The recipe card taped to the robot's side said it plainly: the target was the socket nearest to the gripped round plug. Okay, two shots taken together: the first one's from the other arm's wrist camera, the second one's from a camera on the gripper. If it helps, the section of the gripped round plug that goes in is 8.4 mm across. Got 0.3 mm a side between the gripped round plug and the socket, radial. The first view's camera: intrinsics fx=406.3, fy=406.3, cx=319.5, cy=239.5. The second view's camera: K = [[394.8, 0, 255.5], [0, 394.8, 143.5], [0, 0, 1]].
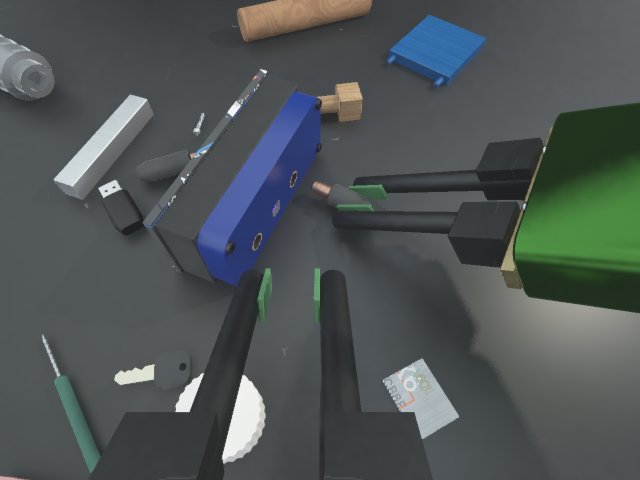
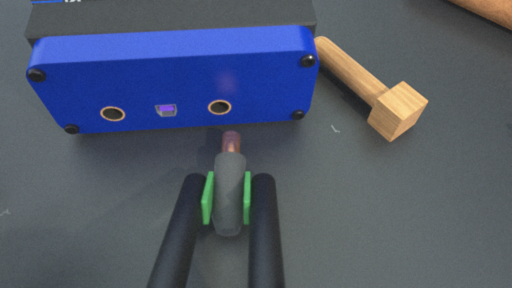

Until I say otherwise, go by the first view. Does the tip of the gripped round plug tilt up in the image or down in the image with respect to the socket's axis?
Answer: Up
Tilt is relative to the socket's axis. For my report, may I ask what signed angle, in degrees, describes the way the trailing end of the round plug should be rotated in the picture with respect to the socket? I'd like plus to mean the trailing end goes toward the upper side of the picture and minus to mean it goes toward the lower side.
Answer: +4°
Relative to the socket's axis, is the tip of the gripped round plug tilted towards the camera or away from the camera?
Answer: Away
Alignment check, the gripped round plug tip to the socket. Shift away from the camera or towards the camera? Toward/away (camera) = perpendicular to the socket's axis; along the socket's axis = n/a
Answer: Towards
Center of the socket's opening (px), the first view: (293, 179)
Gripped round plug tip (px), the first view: (312, 185)
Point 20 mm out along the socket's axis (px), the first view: (322, 189)
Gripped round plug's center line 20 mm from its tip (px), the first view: (340, 197)
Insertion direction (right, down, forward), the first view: [-0.92, -0.34, 0.20]
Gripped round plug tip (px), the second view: (231, 133)
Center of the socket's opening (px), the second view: (219, 107)
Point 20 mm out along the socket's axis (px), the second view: (221, 142)
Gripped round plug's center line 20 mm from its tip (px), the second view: (229, 171)
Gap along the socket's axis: 11 mm
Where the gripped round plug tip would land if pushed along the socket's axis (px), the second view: (230, 114)
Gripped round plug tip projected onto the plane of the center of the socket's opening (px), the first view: (297, 180)
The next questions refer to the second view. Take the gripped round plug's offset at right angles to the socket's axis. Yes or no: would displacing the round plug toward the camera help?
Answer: Yes
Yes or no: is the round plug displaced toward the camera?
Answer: No
